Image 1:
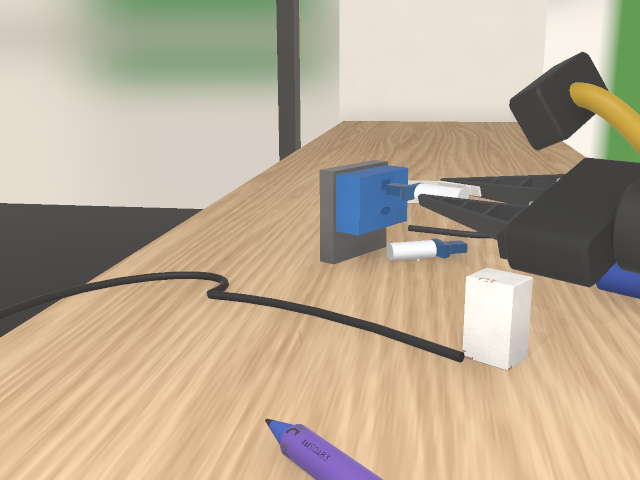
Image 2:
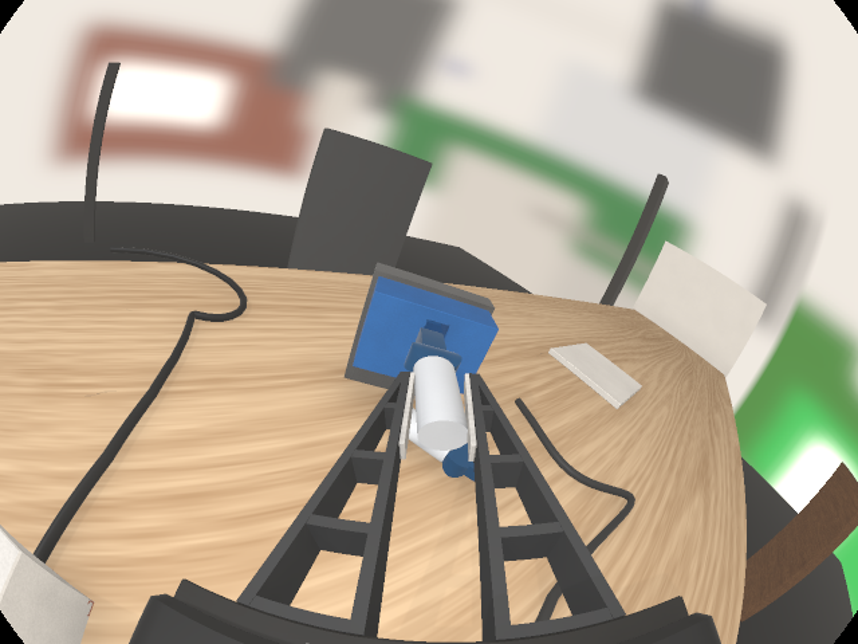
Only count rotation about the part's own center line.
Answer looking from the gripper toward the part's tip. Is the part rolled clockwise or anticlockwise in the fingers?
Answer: Clockwise

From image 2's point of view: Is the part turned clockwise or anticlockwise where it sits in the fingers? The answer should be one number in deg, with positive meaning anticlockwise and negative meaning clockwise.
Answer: -19.9

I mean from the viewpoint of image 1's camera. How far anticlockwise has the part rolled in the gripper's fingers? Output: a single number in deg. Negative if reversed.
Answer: -19.9

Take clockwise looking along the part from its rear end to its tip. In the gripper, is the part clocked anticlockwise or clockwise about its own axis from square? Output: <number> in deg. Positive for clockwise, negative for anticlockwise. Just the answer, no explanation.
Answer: 19.9

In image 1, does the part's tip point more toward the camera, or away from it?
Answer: Away
